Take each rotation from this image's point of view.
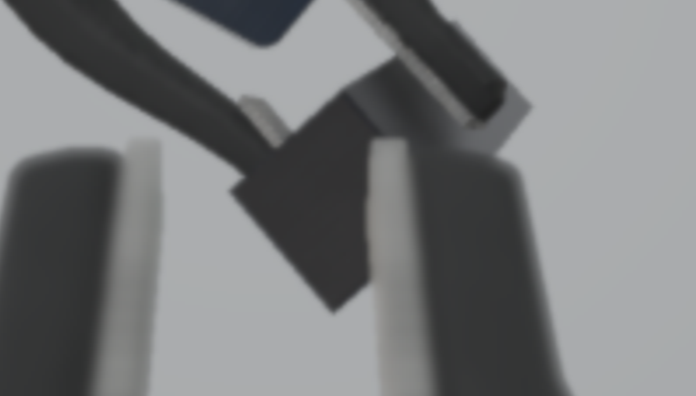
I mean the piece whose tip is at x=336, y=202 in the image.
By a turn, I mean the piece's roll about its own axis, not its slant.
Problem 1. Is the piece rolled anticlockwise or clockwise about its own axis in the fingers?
Clockwise
